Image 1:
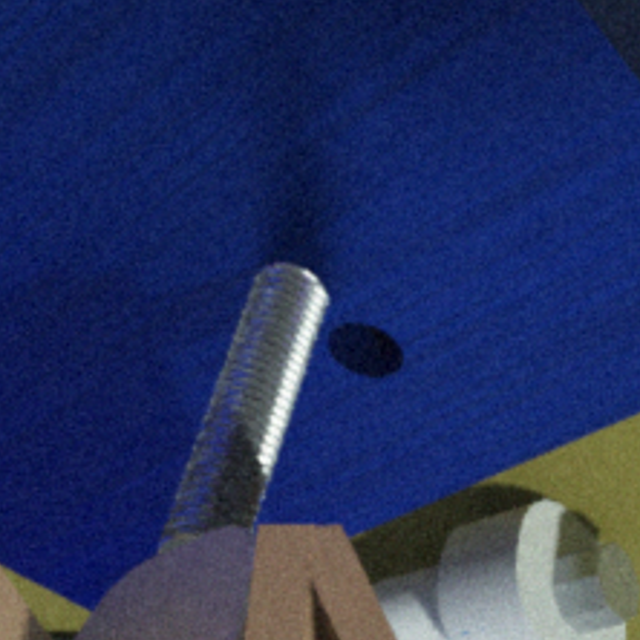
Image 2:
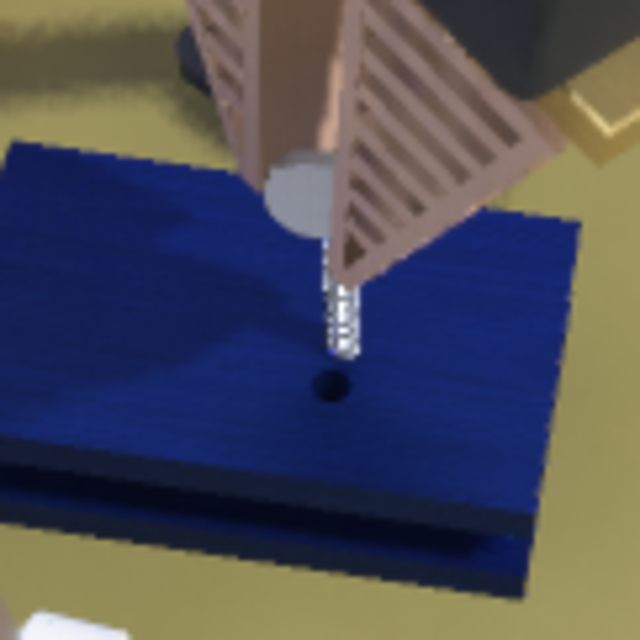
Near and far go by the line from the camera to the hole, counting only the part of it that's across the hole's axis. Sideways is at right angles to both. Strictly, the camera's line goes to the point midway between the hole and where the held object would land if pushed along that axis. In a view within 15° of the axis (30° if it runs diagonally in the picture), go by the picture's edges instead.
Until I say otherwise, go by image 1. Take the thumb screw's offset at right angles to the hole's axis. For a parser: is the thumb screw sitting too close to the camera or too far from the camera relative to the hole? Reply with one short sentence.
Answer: It is too close to the camera.
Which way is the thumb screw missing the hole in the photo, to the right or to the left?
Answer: It's missing it to the left.
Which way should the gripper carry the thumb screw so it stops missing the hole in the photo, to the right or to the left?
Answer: It should carry it to the right.
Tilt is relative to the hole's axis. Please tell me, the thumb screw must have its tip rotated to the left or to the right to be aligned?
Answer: To the left.
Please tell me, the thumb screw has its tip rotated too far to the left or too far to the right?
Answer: Too far to the right.
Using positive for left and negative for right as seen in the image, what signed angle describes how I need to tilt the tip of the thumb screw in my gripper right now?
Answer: 2°
